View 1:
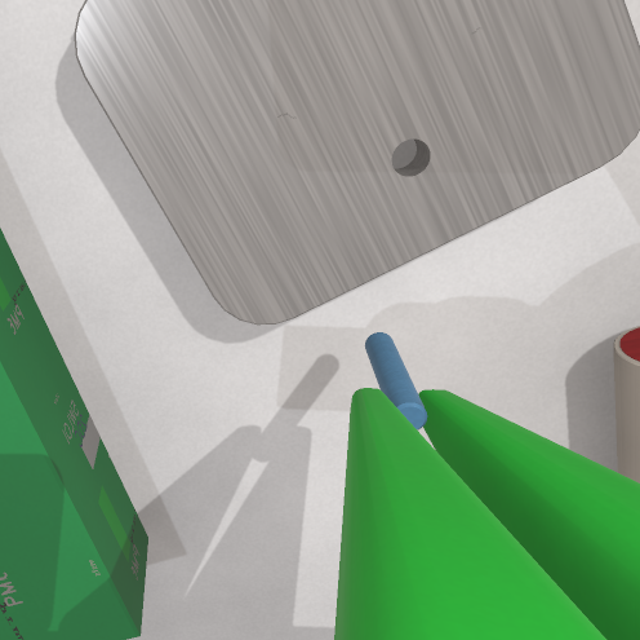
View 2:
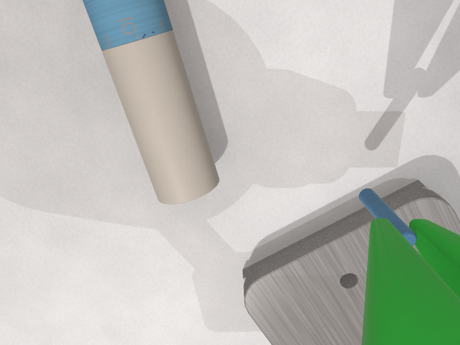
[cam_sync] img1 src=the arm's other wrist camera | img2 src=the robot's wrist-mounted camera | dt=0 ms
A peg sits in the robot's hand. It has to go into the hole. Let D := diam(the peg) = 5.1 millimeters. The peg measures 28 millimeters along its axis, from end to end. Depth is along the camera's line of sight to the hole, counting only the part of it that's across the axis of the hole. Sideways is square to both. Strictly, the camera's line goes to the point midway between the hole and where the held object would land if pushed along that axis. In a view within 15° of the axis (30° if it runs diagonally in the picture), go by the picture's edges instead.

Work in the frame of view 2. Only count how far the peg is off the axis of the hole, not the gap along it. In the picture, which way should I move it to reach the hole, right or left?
left

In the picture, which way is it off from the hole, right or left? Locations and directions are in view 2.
right

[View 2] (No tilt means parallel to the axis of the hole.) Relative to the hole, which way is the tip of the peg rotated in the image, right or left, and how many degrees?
Left, 4 degrees

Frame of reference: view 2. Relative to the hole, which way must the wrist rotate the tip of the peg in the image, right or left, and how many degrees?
Right, 4 degrees

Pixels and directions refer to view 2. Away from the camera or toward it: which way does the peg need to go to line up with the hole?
away

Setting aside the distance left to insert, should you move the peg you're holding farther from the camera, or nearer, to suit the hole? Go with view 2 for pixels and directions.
Farther

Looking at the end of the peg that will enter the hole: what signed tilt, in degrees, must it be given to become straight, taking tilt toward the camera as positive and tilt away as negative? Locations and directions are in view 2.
-2°

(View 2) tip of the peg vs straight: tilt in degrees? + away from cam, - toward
-2°

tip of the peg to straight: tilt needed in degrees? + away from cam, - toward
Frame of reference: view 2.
+2°
